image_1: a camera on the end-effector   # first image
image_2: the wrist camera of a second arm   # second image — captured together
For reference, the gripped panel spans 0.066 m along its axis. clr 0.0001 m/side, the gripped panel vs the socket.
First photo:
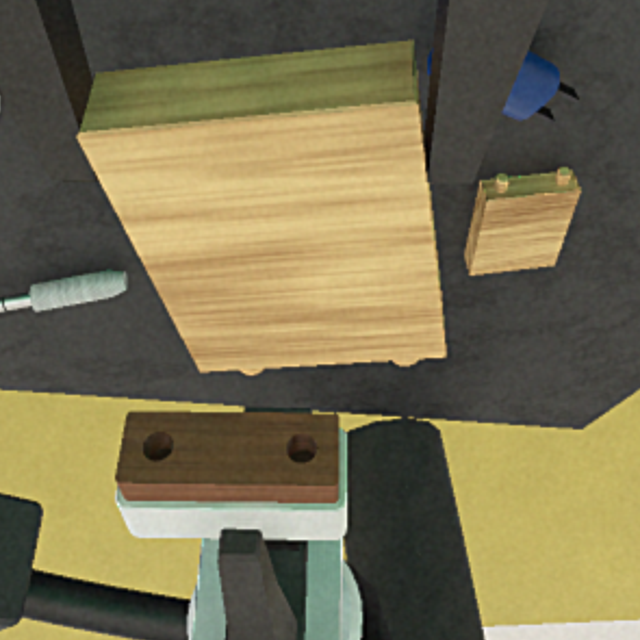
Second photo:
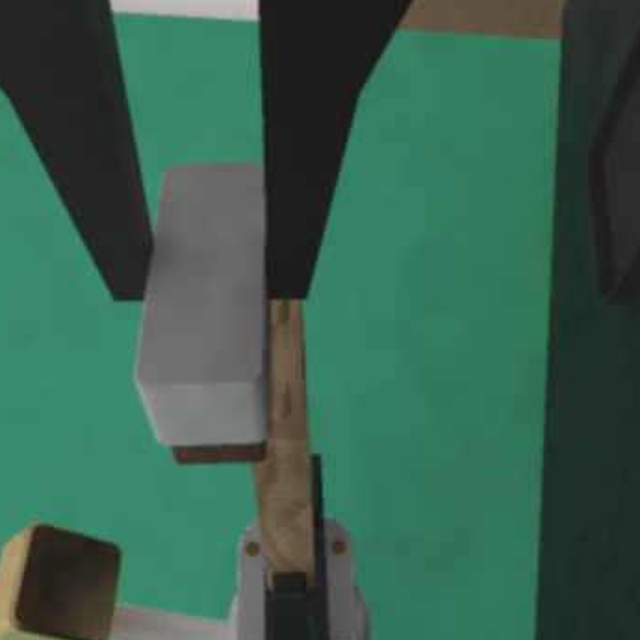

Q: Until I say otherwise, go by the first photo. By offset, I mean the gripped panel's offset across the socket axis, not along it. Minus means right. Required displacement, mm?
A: 19.5 mm
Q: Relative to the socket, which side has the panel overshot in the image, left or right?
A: Right
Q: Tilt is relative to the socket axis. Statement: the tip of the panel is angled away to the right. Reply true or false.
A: true
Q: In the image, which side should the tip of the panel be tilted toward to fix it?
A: Left
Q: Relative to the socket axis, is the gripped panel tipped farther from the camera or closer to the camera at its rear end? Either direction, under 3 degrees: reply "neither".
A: neither
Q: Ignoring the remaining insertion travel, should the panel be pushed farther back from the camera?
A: No.
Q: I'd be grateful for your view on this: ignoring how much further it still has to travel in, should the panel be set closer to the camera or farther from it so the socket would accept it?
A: closer
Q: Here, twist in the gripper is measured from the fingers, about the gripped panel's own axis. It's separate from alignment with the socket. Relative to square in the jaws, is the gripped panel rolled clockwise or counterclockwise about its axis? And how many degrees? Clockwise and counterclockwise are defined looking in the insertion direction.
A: 0.0 degrees
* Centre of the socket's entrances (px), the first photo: [229, 447]
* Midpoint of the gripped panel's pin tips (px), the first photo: [328, 357]
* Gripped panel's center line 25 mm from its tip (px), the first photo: [304, 277]
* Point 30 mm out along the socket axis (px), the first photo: [213, 368]
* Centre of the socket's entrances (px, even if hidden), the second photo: [225, 354]
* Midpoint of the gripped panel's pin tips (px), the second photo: [275, 337]
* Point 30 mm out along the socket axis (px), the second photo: [242, 441]
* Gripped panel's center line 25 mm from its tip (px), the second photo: [282, 415]
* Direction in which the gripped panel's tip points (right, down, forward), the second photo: [-0.06, -0.75, -0.66]
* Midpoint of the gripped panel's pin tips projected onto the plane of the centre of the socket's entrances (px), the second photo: [268, 271]
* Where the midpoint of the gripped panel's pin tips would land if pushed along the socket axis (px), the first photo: [329, 411]
